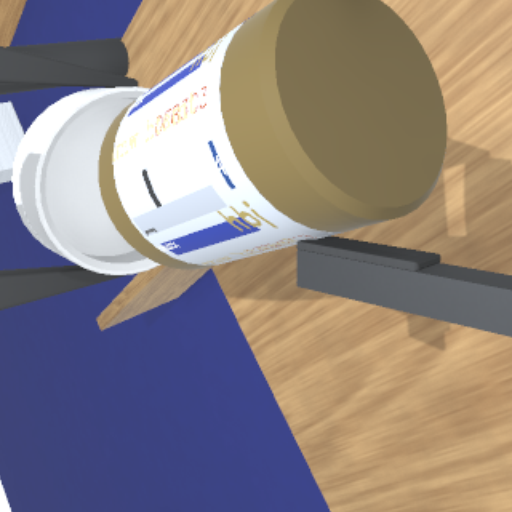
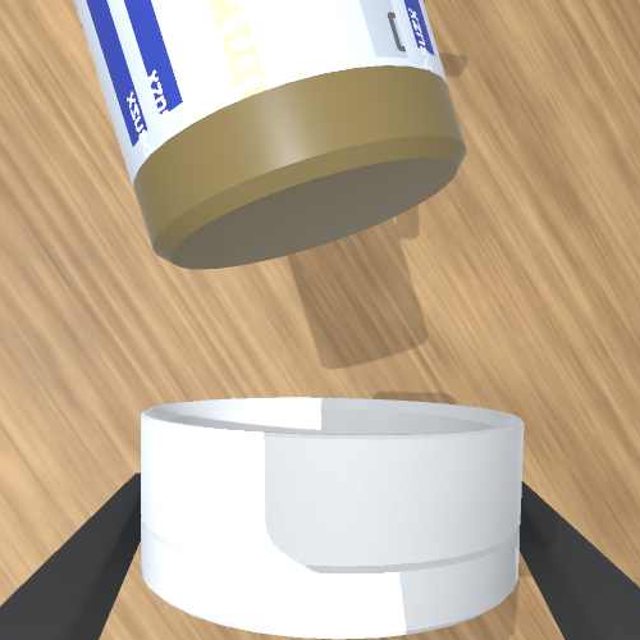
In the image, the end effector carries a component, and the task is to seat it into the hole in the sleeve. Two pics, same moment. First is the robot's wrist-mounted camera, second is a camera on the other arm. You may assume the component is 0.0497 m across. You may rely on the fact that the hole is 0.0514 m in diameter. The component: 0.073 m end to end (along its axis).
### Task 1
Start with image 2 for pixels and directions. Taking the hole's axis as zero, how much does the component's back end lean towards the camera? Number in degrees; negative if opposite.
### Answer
-1

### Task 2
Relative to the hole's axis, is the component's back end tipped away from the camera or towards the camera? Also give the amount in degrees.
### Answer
away, 1°

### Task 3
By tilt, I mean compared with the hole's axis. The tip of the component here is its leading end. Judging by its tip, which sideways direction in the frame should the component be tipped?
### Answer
Left

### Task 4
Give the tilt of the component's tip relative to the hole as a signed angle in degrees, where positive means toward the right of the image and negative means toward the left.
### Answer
+18°
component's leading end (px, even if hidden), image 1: [184, 178]
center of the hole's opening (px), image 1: [134, 180]
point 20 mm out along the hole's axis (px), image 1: [164, 187]
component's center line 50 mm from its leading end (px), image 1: [296, 125]
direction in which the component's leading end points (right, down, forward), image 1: [-0.65, 0.30, 0.70]
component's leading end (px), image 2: [314, 221]
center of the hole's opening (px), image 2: [332, 411]
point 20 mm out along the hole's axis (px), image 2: [334, 283]
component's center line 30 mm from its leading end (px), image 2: [256, 33]
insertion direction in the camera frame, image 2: [-0.02, 1.00, 0.06]
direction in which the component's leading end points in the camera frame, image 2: [0.30, 0.95, 0.04]
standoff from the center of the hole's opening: 29.6 mm
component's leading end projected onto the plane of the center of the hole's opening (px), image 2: [310, 410]
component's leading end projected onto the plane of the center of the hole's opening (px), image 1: [138, 169]
